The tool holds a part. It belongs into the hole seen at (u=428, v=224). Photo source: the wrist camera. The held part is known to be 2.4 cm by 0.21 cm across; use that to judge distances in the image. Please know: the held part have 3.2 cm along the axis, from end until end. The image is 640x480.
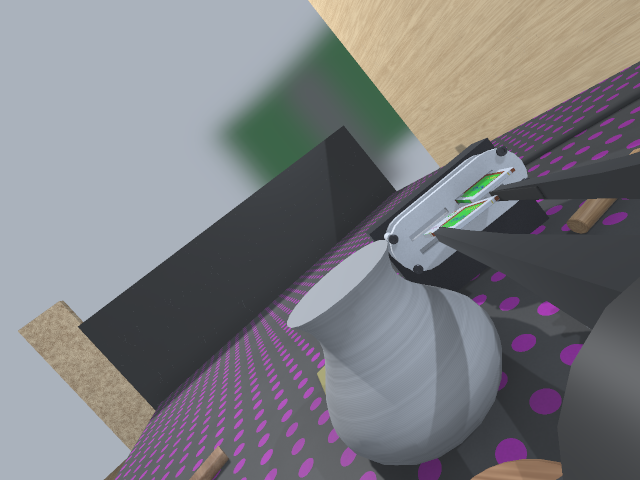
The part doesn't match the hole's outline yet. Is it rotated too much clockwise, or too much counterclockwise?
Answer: It's rotated too much clockwise.
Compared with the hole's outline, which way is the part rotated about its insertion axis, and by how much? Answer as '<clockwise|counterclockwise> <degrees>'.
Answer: clockwise 4
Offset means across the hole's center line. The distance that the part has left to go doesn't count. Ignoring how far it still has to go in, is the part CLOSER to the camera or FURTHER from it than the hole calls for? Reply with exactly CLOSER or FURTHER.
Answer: FURTHER
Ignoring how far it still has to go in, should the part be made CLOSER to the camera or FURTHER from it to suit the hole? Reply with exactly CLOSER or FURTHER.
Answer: CLOSER
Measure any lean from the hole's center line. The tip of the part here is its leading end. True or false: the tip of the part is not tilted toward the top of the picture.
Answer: True
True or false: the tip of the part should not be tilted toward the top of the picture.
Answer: False
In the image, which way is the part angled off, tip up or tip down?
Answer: Tip down
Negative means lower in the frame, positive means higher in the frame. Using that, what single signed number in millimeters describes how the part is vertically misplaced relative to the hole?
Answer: +1.9 mm
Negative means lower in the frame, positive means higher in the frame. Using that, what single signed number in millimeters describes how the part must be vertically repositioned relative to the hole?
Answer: -1.9 mm
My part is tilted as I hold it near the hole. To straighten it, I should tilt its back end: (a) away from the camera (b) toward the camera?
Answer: b
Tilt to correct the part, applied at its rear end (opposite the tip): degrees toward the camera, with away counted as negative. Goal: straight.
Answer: 3°
